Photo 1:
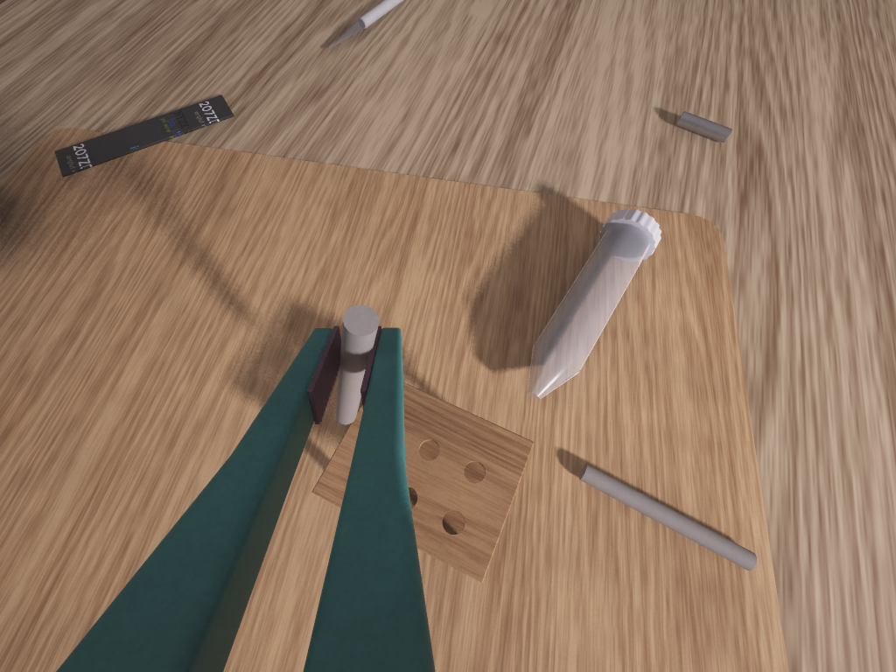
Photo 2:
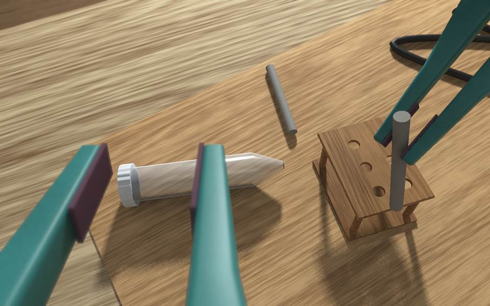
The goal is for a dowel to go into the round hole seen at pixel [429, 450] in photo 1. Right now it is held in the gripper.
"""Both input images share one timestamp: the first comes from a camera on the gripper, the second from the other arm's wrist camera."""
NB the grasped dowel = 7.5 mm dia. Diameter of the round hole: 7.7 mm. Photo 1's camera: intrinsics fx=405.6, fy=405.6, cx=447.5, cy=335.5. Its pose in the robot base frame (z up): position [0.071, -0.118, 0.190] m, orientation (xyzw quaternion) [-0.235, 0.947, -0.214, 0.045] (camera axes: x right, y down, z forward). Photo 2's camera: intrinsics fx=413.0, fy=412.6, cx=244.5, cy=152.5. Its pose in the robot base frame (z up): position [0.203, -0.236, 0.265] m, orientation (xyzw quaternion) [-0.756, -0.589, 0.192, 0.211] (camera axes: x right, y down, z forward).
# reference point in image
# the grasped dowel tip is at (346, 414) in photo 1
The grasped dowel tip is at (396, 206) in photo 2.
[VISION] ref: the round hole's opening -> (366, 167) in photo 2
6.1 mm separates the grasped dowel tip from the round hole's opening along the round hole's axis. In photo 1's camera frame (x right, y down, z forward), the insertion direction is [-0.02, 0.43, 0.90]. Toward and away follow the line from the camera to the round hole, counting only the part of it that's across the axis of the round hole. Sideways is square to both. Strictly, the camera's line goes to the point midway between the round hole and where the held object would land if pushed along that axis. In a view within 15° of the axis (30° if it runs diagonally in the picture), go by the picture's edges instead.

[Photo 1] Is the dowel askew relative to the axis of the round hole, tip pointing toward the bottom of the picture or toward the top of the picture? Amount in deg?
down, 2 deg

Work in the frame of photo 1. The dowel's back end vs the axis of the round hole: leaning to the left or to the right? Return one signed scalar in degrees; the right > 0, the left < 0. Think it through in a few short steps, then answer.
Tip at (346, 414)
50 mm back along its center line: (354, 360)
If it were straight, that would be at (304, 364)
The difference has a component of 48.1 px to the right
At about 3.92 px/mm, that's 48.1 / 3.92 = 12.3 mm
Its back end leans asin(12.3 / 50) = 14° that way, so its tip points to the left
=> 14

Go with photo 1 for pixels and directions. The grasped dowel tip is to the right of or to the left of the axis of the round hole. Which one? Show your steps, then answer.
Tip at (346, 414), round hole at (429, 450)
Gap along the axis ≈ 6.1 mm
Pushed straight in, it lands at (349, 418)
Its miss has a component of 81.7 px to the left
Scale that way ≈ 2.69 px/mm
Offset = 81.7 / 2.69 = 30.4 mm
=> left

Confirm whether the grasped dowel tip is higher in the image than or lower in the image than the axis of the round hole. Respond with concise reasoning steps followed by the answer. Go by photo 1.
Tip at (346, 414), round hole at (429, 450)
Gap along the axis ≈ 6.1 mm
Pushed straight in, it lands at (349, 418)
Its miss has a component of 31.3 px toward the top of the picture
Scale that way ≈ 2.71 px/mm
Offset = 31.3 / 2.71 = 11.5 mm
=> higher
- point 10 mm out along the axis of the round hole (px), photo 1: (428, 445)
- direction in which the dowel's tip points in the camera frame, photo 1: [-0.26, 0.44, 0.86]
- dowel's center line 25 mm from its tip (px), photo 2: (397, 179)
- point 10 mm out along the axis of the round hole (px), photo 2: (369, 158)
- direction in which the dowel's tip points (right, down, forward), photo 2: [0.23, 0.66, 0.72]
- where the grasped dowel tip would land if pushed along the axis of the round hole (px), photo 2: (393, 210)

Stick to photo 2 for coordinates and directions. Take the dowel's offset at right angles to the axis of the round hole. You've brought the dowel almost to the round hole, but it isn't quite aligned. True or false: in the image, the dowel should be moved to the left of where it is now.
True

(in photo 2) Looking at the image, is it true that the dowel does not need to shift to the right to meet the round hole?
Yes
